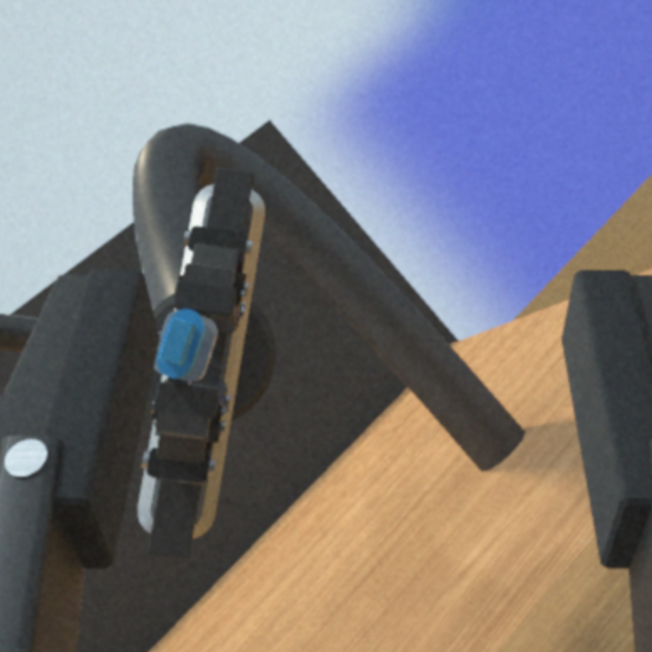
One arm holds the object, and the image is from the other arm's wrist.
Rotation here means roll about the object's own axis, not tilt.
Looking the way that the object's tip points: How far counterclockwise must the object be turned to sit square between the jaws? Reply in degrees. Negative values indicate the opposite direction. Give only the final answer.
-8
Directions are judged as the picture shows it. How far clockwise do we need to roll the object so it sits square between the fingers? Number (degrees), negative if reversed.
-8
